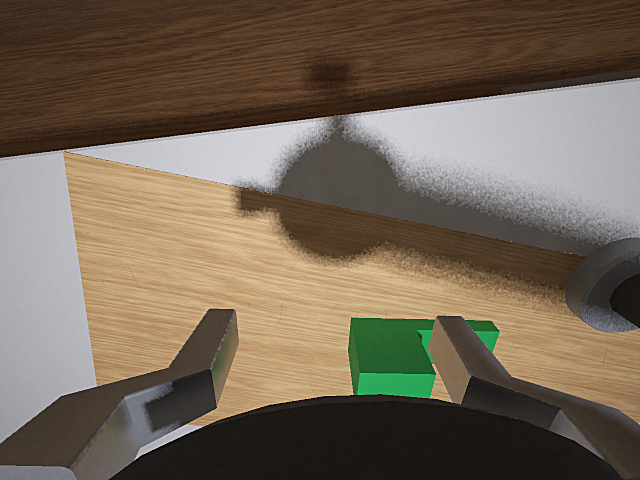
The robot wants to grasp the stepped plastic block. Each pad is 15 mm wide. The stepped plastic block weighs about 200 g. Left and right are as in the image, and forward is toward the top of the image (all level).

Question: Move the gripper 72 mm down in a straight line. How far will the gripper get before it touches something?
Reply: All the way
